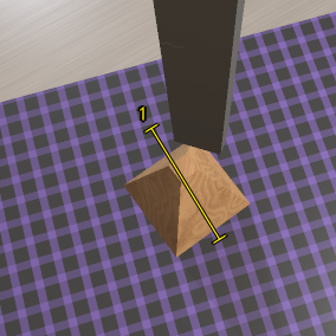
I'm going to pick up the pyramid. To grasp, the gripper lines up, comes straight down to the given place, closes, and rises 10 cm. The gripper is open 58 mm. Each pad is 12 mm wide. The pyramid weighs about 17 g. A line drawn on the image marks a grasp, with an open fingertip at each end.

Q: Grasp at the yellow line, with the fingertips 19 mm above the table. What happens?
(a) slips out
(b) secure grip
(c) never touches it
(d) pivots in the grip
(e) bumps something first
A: b
